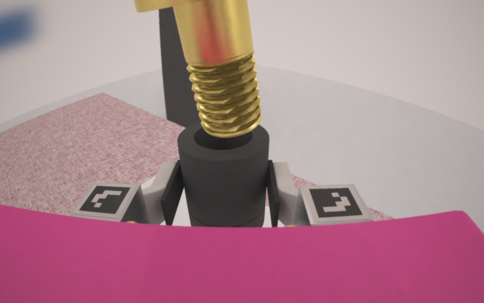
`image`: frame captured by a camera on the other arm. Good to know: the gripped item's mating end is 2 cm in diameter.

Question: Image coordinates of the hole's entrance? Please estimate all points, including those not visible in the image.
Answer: (223, 135)
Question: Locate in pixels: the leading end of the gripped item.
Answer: (232, 121)
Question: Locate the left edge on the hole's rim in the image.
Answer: (193, 136)
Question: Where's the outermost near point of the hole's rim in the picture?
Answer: (223, 149)
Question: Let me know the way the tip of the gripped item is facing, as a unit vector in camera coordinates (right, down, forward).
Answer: [0.13, 0.77, 0.63]
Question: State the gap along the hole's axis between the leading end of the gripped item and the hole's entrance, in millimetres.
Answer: 8
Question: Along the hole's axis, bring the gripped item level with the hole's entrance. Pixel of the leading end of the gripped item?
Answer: (232, 142)
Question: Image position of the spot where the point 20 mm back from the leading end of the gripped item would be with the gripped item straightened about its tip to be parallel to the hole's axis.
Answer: (230, 59)
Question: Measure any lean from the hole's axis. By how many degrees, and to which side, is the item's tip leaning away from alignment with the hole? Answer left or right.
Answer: 8.2 degrees, right
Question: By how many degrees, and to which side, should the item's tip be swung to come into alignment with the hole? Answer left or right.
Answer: 8.2 degrees, left
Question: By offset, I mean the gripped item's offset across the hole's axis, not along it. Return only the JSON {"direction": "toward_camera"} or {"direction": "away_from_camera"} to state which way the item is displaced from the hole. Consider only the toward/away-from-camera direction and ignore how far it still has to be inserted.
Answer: {"direction": "toward_camera"}
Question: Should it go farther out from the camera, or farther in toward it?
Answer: Farther out from the camera, 6 mm.
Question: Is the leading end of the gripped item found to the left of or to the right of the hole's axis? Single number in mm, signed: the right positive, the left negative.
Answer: 3
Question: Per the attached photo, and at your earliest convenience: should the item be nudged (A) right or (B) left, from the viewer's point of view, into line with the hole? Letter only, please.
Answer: B
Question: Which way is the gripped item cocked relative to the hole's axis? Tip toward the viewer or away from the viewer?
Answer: Away
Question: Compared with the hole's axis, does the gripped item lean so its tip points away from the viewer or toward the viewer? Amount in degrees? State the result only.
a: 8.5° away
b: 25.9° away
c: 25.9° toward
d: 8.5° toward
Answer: a
